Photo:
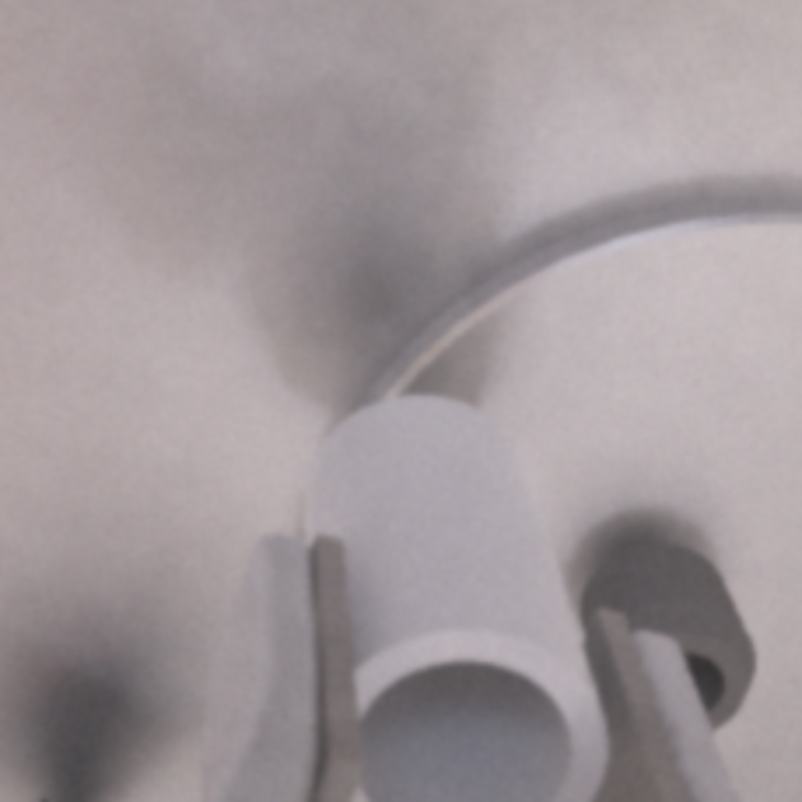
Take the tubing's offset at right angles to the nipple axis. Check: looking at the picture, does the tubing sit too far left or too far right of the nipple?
Too far left
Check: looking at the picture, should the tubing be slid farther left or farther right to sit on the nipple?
Farther right
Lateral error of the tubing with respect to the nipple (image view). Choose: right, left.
Left
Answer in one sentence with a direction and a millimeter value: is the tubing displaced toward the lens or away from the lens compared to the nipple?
It is displaced 28.4 mm toward the lens.
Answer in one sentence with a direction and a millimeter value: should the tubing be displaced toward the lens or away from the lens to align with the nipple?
It should be displaced 28.4 mm away from the lens.
